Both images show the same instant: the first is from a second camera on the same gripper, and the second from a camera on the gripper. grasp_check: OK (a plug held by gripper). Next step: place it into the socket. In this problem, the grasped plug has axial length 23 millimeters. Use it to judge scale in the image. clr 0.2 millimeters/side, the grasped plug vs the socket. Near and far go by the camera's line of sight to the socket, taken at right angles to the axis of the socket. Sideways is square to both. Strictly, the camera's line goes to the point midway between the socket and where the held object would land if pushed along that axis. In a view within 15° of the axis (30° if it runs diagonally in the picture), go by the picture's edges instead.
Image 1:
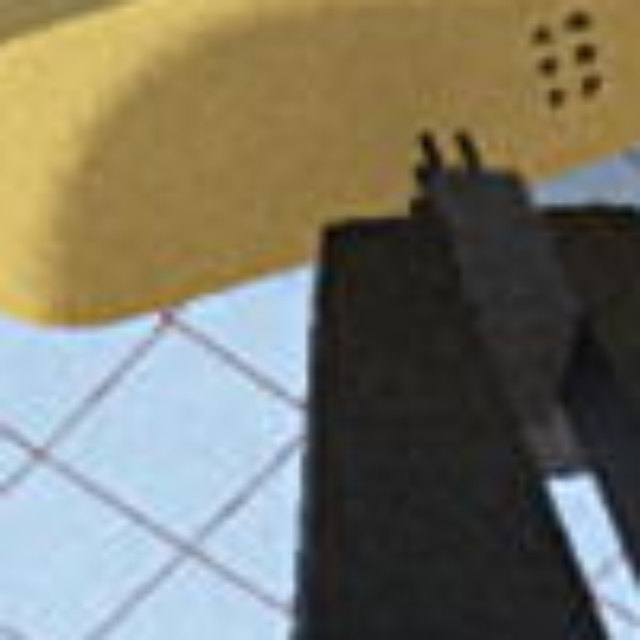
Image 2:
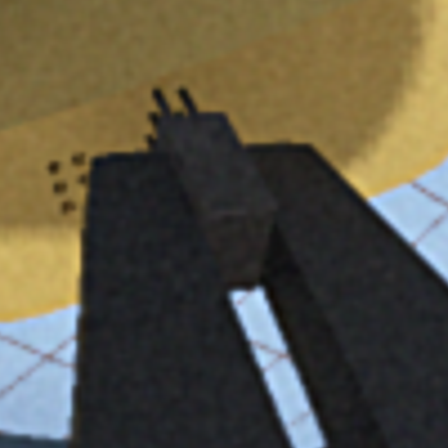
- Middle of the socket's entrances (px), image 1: (567, 61)
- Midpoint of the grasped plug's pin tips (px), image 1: (438, 169)
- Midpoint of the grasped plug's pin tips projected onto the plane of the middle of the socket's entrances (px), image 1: (437, 168)
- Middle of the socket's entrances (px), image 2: (74, 183)
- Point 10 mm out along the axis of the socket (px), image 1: (614, 136)

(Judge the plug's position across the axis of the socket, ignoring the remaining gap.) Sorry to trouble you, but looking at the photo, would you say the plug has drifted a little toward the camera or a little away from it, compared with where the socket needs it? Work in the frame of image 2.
toward

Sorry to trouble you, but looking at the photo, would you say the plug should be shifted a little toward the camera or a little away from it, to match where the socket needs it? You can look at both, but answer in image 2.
away
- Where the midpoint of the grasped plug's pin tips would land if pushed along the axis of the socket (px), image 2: (165, 113)

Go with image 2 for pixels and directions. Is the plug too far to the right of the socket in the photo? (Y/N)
Y

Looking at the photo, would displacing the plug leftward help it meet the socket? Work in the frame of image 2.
Yes

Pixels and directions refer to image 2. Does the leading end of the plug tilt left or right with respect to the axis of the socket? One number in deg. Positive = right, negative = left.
-1
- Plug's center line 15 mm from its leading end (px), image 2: (209, 201)
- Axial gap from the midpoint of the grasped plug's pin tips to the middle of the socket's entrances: 0.02 cm
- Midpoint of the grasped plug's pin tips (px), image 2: (165, 114)

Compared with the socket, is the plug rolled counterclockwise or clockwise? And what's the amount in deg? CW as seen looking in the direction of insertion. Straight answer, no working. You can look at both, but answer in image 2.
20 degrees clockwise

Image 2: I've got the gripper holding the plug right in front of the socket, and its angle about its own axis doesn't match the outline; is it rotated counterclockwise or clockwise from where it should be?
It's rotated 20° clockwise from where it should be.
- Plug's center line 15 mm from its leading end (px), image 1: (488, 298)
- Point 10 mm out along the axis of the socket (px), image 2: (92, 244)
